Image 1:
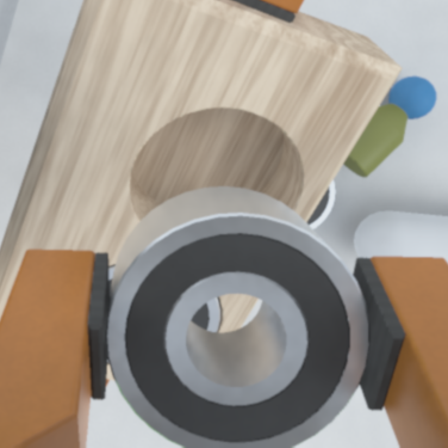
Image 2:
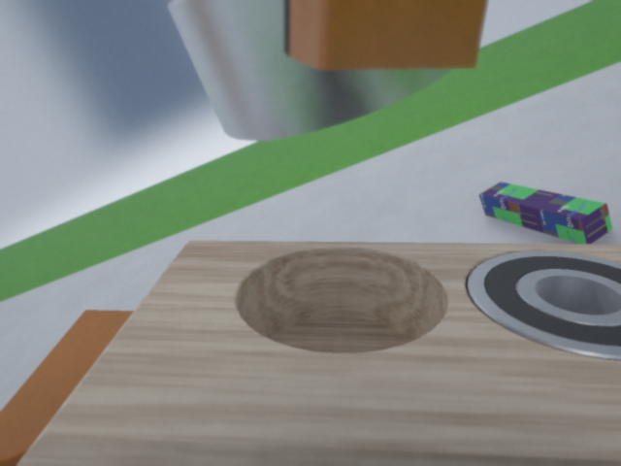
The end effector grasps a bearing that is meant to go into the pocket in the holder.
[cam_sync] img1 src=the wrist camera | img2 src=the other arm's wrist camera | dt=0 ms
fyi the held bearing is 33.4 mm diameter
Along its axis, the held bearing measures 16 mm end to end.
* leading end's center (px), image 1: (220, 293)
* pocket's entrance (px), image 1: (215, 187)
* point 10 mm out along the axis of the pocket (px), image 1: (222, 215)
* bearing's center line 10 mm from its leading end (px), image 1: (229, 320)
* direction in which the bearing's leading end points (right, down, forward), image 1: [0.08, -0.17, 0.98]
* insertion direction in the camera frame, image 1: [0.04, -0.48, 0.87]
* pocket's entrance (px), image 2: (340, 290)
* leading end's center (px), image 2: (340, 82)
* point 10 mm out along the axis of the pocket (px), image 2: (340, 233)
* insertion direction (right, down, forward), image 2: [0.02, 0.92, 0.38]
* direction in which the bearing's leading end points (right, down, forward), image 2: [0.33, 0.82, 0.47]
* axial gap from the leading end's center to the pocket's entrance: 33.4 mm
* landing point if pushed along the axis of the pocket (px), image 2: (340, 302)
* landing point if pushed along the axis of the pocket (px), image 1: (197, 181)

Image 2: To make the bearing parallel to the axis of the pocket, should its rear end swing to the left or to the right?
right

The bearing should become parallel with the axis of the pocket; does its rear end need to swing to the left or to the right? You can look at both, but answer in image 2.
right

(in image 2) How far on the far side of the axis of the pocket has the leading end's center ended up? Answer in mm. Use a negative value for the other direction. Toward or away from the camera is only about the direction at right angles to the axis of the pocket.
-3.9

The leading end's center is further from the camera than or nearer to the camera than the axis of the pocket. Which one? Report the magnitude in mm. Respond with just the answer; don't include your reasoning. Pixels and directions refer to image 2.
nearer, 3.9 mm

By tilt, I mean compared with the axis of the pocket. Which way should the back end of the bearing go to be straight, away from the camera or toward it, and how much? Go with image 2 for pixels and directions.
Away from the camera, 9 degrees.
